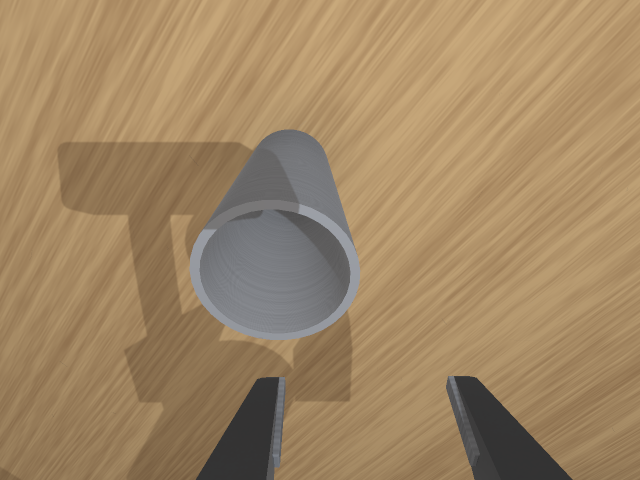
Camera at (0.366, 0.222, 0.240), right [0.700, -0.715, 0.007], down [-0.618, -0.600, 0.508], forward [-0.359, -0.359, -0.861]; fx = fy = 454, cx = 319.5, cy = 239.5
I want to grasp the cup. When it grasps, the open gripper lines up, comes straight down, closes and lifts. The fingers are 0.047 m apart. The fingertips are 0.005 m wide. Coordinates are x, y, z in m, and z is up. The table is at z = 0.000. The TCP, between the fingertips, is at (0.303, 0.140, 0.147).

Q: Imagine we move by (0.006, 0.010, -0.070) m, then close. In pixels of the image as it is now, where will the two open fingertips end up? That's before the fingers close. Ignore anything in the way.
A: (287, 231) and (401, 230)

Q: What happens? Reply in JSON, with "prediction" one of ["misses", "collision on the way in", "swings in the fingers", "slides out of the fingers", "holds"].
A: {"prediction": "holds"}

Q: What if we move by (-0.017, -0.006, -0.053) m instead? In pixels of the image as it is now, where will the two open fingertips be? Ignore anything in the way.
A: (276, 310) and (390, 309)

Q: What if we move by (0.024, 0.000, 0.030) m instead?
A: (350, 434) and (567, 433)

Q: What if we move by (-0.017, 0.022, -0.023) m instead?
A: (205, 322) and (347, 321)

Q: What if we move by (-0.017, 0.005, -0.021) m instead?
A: (245, 353) and (384, 352)

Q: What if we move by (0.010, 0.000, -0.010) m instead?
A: (308, 340) and (463, 339)

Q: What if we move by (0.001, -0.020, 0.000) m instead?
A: (336, 411) and (489, 410)
